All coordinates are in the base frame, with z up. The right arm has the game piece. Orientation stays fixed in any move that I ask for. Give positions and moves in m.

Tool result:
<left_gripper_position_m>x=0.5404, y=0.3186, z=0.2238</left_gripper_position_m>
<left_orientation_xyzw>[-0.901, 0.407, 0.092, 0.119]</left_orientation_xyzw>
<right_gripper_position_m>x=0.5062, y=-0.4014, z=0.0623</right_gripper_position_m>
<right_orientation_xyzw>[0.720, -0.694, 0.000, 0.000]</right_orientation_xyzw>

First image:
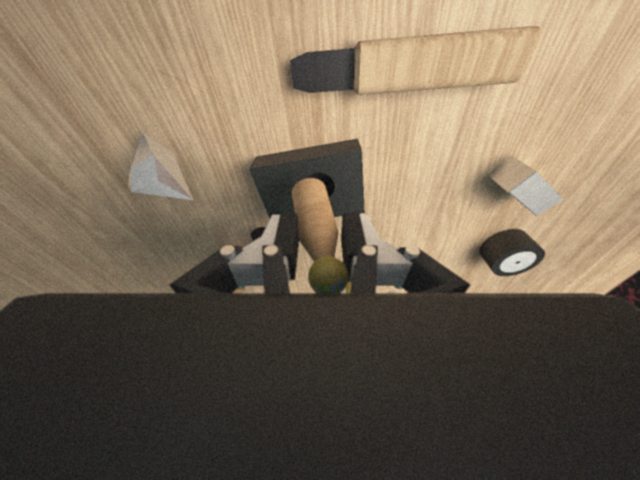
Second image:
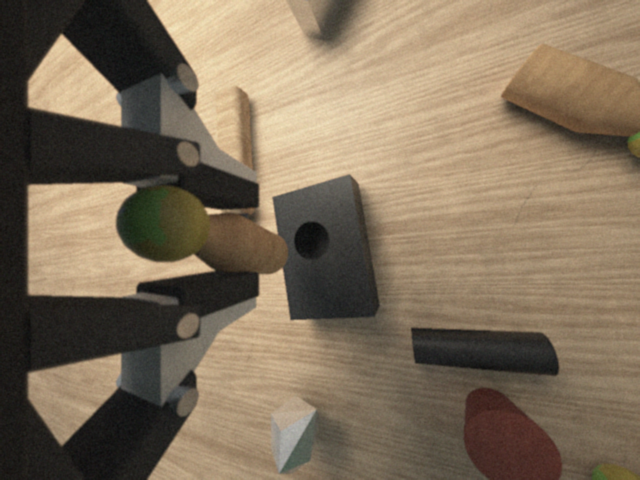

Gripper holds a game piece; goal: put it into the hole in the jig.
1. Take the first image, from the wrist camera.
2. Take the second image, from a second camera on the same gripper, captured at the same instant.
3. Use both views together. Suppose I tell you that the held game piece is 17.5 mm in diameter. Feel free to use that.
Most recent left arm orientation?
[-0.901, 0.407, 0.092, 0.119]
